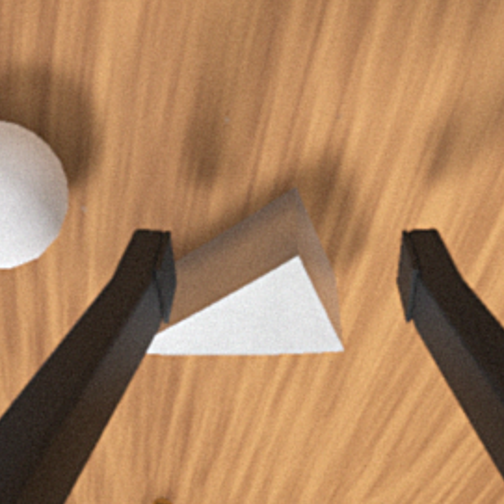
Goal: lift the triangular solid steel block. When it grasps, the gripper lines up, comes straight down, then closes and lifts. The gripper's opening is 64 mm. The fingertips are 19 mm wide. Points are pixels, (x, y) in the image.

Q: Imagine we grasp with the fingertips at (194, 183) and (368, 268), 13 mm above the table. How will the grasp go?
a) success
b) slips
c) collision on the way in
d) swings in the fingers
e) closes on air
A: b
